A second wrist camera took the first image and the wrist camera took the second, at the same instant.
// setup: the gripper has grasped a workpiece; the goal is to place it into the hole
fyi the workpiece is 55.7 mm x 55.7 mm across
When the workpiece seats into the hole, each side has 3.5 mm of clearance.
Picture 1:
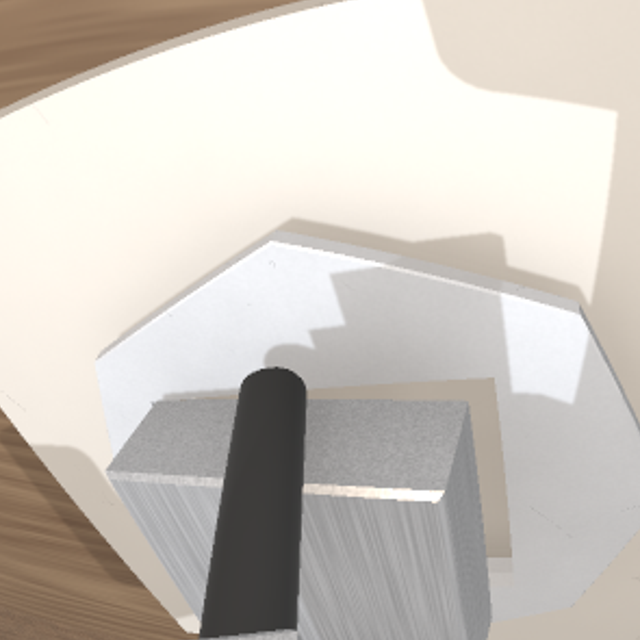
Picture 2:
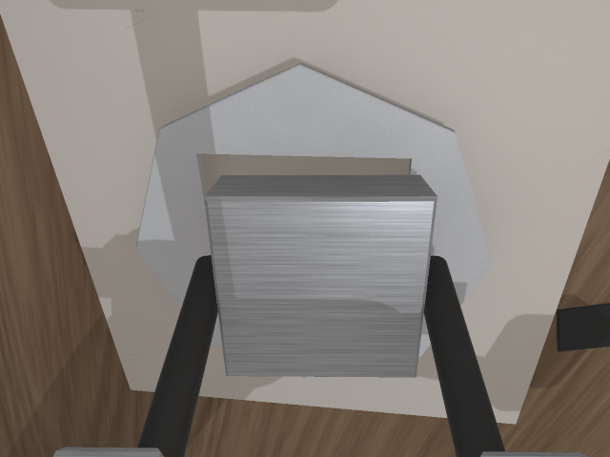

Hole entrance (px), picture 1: (350, 504)
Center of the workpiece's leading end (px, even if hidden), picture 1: (337, 512)
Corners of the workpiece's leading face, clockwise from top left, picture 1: (166, 400), (463, 401), (487, 609), (257, 582)
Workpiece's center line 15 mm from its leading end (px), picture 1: (311, 575)
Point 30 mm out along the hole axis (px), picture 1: (320, 637)
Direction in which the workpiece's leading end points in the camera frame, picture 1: [0.32, -0.69, 0.65]
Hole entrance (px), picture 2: (304, 248)
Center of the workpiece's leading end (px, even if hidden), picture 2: (320, 261)
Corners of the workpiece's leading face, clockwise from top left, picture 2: (226, 177), (415, 177), (401, 332), (241, 331)
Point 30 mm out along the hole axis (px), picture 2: (288, 308)
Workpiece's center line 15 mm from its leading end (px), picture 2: (320, 286)
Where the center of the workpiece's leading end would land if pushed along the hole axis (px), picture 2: (322, 249)
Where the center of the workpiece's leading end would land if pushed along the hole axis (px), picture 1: (344, 484)
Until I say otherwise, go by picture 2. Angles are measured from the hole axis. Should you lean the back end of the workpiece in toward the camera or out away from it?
away
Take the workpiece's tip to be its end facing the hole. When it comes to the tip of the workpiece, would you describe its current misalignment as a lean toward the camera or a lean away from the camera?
Away
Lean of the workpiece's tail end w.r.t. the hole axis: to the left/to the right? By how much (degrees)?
4.2° right
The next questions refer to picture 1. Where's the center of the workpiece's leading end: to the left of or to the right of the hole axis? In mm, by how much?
2.2 mm left
